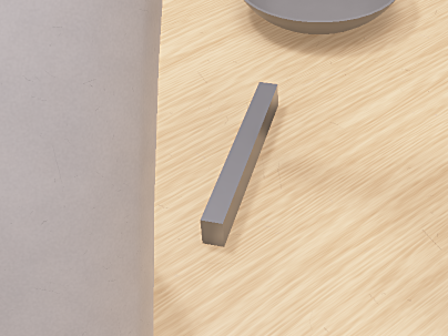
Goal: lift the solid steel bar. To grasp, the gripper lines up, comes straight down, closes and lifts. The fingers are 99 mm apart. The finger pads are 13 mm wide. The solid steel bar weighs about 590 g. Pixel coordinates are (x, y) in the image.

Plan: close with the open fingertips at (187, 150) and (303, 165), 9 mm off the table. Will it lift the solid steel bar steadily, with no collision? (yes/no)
yes
